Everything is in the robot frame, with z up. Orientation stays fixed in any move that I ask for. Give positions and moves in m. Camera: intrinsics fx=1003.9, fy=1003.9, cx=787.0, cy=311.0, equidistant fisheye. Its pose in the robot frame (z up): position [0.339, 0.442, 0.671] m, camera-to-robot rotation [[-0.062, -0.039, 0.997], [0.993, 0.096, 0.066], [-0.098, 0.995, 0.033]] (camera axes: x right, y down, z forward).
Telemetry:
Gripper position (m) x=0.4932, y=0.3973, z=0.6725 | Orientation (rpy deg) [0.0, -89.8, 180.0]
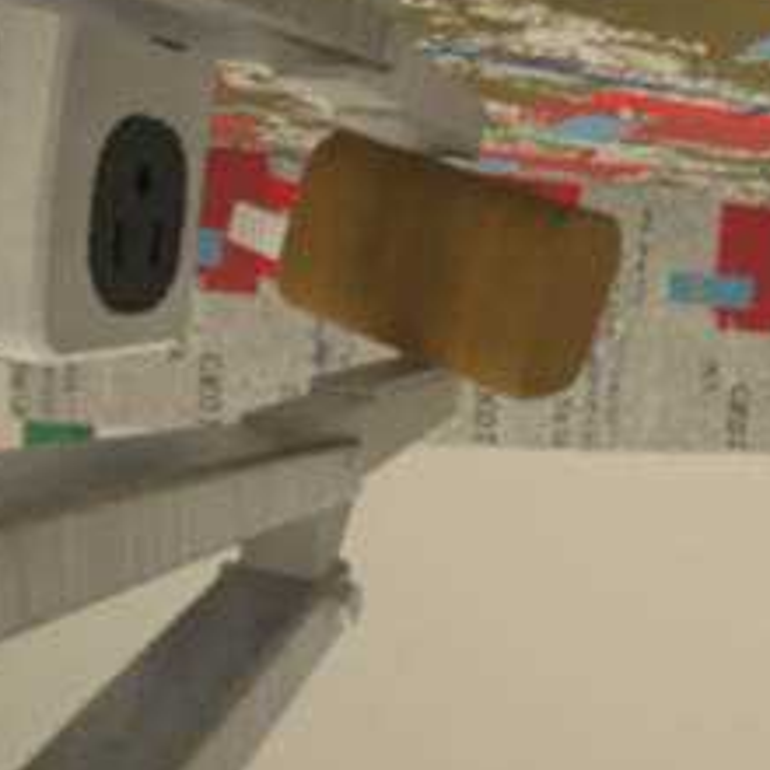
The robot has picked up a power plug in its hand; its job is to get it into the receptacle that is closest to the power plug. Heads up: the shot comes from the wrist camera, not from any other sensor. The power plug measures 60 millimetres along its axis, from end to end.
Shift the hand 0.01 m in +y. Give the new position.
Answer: x=0.4932, y=0.4073, z=0.6725

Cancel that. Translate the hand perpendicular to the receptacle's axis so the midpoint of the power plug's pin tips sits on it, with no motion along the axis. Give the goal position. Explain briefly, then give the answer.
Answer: Now at x=0.4932, y=0.3973, z=0.6725
Move by x=-0.0002, y=0.0000, z=0.0054
x: 0.4932 - 0.0002 = 0.4930
y: 0.3973 + 0.0000 = 0.3973
z: 0.6725 + 0.0054 = 0.6779
=> x=0.4930, y=0.3973, z=0.6779
